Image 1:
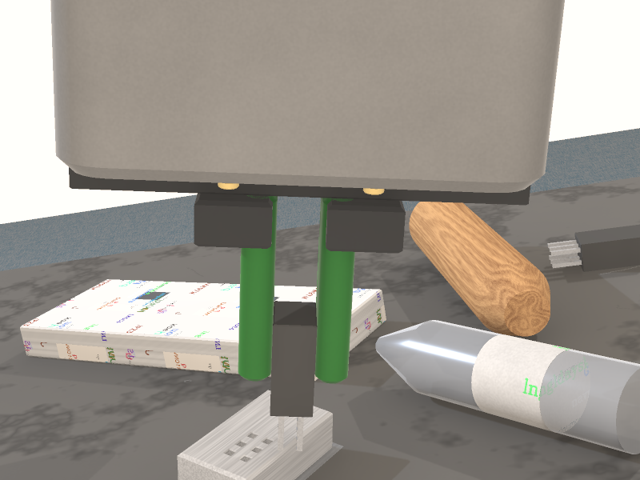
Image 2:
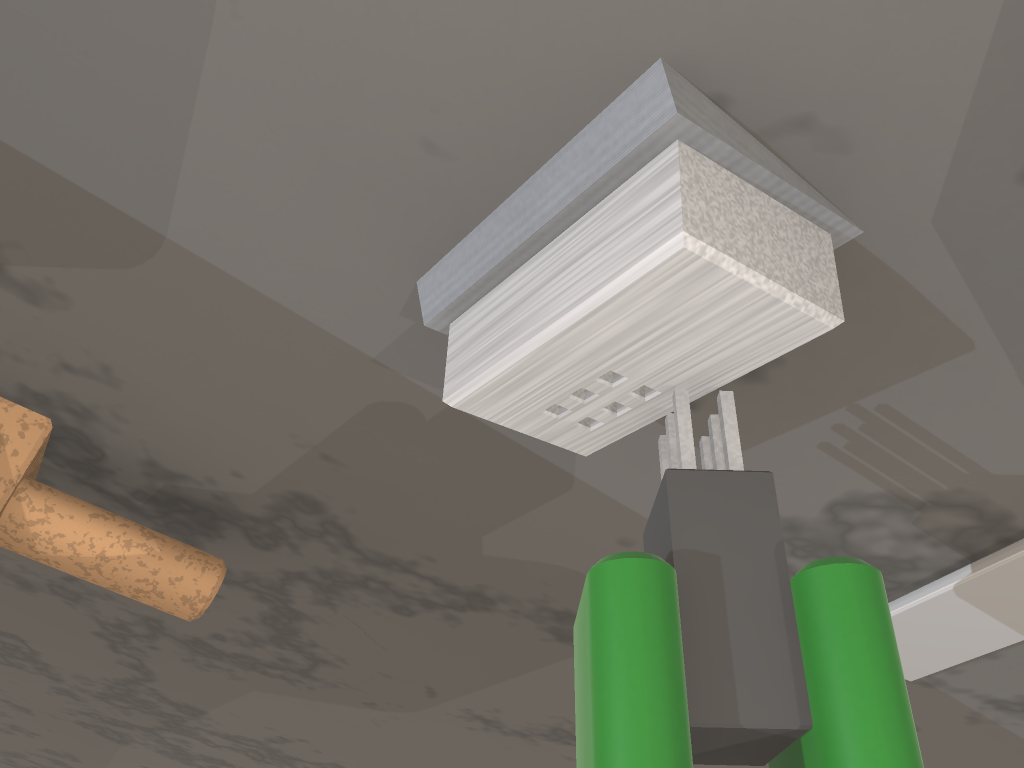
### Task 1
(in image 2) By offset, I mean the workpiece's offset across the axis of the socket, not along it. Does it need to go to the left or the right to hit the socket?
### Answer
left
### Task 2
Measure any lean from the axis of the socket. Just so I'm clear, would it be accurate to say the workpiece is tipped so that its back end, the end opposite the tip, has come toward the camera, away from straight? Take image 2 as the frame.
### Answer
Yes
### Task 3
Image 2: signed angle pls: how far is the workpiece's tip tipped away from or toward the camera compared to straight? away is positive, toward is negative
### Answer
+3°
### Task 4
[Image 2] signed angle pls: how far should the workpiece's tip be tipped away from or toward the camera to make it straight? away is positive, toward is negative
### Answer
-3°
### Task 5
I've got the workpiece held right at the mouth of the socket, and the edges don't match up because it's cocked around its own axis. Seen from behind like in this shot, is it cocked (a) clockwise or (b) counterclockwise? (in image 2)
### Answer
b
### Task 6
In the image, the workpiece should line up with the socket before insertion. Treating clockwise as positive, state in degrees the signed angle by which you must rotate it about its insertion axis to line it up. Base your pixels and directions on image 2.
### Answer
+34°
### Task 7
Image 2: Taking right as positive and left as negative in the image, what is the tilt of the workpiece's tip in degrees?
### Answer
-2°
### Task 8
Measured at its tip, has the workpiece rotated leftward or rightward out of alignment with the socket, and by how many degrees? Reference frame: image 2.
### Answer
Leftward, 2°
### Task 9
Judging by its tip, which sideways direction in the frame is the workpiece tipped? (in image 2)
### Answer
Left
